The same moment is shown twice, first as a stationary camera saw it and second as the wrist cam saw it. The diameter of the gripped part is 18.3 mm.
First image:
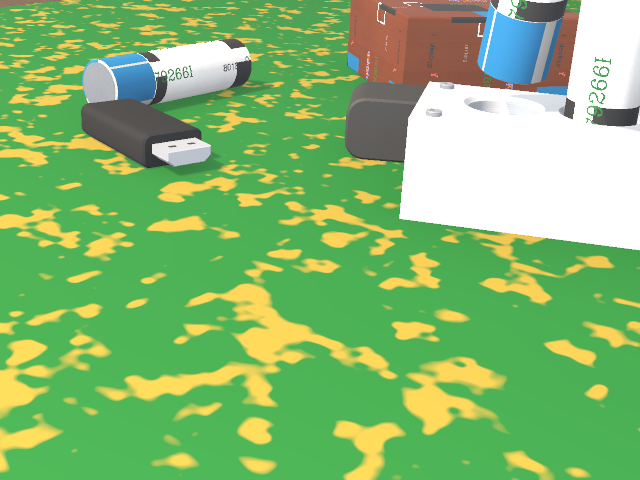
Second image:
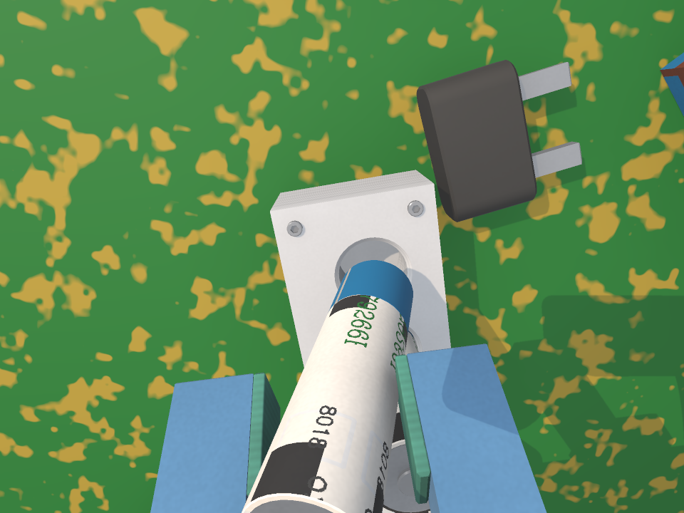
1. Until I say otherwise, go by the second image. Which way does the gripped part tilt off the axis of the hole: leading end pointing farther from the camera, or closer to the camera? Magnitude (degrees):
5° closer
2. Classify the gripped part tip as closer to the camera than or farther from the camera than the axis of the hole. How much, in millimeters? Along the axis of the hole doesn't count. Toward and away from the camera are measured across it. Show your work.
The second image: leading end at (376, 291), hole at (373, 275)
The first image: leading end at (512, 68), hole at (504, 104)
Let g be the gap along the axis, d the offset away from the second image's camera, and s the offset to the right in the second image
s ≈ -0.3 mm
In the second image it looks 4.3 mm out along the axis: 0.36 g + 0.93 d = 4.3
In the first image it looks 9.5 mm out along the axis: 0.97 g + 0.02 d + 0.23 s = 9.5
Solving: g = 9.8 mm, d = 0.8 mm
Answer: 0.8 mm farther
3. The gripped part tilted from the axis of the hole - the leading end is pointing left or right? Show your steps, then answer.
Leading end at (376, 291)
50 mm back along its center line: (331, 451)
If it were straight, that would be at (408, 420)
The difference has a component of 83.9 px left
At about 6.51 px/mm, that's 83.9 / 6.51 = 12.9 mm
Its tail end leans asin(12.9 / 50) = 15° that way, so its leading end points right
Answer: right
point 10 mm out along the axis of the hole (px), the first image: (509, 67)
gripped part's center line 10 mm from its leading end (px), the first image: (521, 32)
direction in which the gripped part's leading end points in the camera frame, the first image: [-0.09, 0.79, 0.61]
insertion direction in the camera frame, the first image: [-0.05, 0.92, 0.38]
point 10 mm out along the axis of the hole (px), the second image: (377, 288)
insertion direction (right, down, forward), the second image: [-0.02, -0.31, 0.95]
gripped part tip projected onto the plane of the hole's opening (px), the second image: (373, 278)
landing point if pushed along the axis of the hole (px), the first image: (507, 105)
